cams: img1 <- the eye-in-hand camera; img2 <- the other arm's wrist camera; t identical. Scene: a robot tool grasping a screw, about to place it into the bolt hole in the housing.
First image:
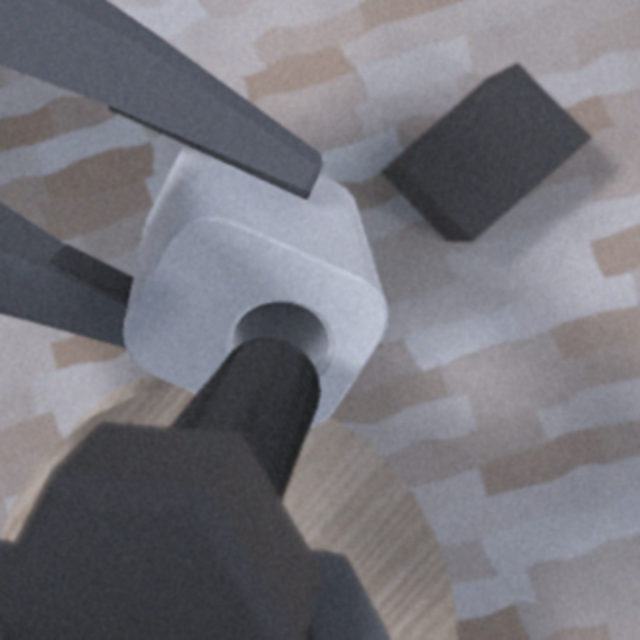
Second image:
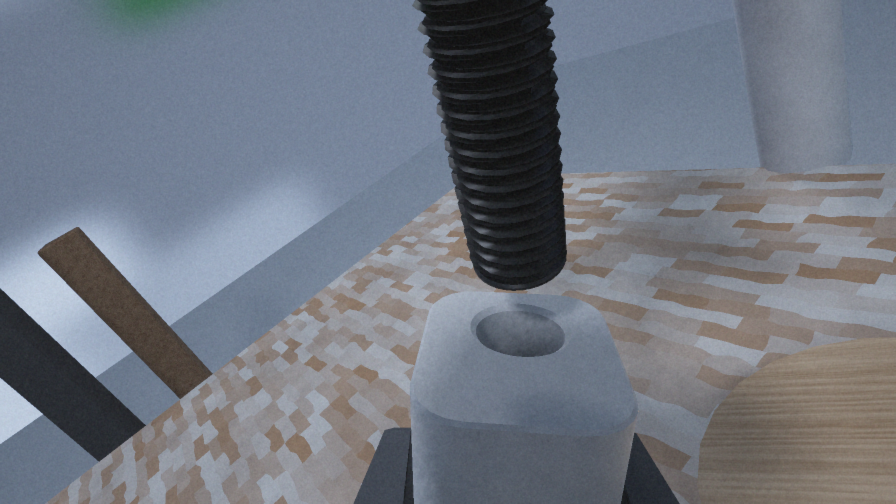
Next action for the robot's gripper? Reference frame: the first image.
Swing the screw's tail end 10.2 deg right and 17.8 deg farther from the camera, pivoting on its tip. Move the screw 1.5 mm right and 1.9 mm farther from the camera. Then slide it straight in.
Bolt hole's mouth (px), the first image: (280, 345)
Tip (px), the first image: (271, 382)
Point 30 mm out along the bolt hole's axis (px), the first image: (294, 507)
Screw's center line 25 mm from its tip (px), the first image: (226, 458)
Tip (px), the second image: (519, 259)
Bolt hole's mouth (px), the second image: (520, 327)
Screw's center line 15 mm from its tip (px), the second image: (504, 153)
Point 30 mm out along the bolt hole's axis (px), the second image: (535, 99)
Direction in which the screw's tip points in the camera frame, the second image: [0.20, 0.76, 0.63]
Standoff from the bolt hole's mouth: 11.1 mm
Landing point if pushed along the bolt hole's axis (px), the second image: (514, 336)
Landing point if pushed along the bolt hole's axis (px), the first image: (267, 333)
